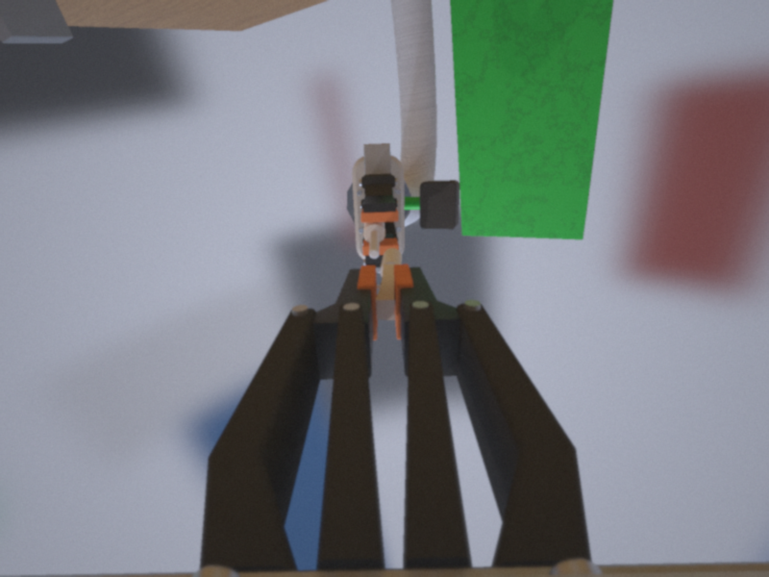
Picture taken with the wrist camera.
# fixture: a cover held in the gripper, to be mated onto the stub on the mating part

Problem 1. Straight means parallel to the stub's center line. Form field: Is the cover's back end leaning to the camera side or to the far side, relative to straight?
The back end leans 4° to the camera side.
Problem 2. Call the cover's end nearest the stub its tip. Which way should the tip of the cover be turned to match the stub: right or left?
Left
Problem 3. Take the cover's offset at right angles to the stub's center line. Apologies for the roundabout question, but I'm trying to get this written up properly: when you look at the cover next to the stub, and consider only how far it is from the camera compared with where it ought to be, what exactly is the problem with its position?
It's too far from the camera
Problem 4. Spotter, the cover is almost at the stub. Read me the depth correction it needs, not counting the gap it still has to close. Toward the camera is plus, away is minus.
+2.0 mm
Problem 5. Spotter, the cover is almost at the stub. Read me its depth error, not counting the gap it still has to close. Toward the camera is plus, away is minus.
-2.0 mm
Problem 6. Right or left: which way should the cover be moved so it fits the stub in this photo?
left
